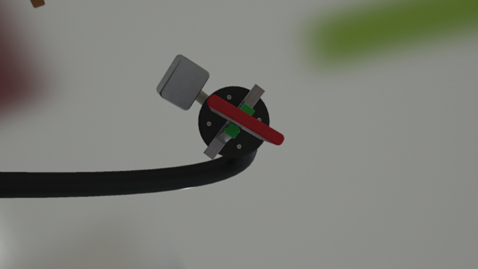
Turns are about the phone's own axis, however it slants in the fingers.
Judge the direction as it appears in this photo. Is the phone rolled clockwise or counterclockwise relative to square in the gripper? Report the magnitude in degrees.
7° counterclockwise
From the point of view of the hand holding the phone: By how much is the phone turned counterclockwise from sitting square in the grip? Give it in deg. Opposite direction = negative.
-7
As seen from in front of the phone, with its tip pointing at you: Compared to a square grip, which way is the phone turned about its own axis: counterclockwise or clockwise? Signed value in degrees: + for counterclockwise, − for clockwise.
7
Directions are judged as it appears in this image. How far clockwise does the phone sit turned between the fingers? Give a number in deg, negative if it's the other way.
-7
